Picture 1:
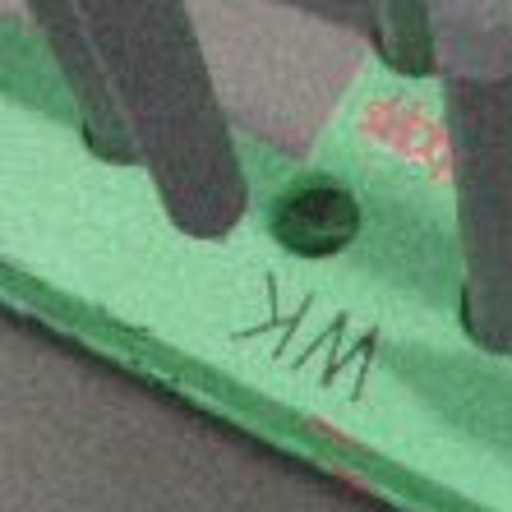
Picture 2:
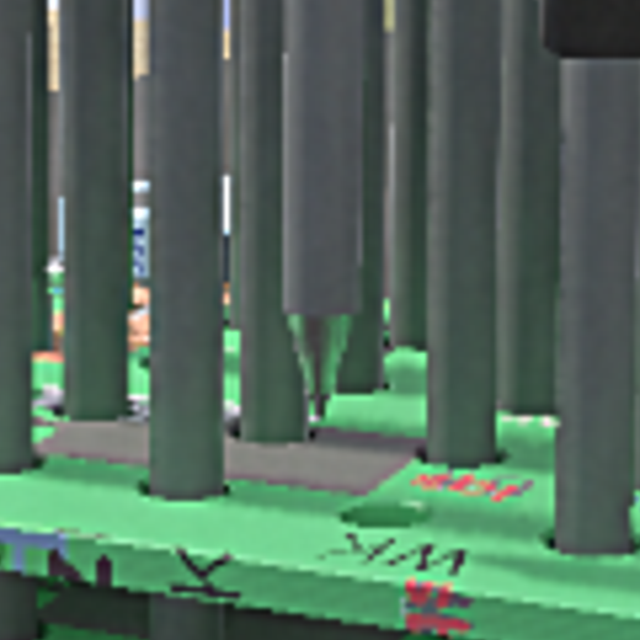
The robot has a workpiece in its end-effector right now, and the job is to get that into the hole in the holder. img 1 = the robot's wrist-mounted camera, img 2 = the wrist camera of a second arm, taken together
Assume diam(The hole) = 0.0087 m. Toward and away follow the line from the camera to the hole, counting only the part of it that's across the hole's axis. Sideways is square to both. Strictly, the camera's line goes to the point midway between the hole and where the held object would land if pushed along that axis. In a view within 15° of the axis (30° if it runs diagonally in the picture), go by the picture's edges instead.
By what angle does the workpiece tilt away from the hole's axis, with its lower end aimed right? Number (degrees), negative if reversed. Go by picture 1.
-1
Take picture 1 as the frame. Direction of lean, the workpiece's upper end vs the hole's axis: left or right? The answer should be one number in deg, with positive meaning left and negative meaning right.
-1
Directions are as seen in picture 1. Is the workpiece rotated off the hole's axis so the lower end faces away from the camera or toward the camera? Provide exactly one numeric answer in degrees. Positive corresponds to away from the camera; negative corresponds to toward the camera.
0
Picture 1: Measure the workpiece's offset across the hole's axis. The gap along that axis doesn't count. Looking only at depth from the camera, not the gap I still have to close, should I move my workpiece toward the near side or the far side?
Toward the far side.
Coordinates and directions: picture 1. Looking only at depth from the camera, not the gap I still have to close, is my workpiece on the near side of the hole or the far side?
It's on the near side.
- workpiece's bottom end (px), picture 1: (223, 241)
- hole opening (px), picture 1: (314, 212)
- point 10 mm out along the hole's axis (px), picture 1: (302, 173)
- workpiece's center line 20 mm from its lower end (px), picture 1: (189, 156)
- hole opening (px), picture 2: (383, 512)
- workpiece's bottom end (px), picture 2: (319, 418)
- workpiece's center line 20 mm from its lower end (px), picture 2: (322, 202)
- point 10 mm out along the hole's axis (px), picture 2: (384, 409)
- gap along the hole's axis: 11.1 mm
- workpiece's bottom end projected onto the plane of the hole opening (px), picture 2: (318, 536)
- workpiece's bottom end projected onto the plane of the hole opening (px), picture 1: (240, 281)
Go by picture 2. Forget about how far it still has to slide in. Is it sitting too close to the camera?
Yes
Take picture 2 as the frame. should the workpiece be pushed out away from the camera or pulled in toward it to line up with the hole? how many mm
pushed out away from the camera, 7.2 mm
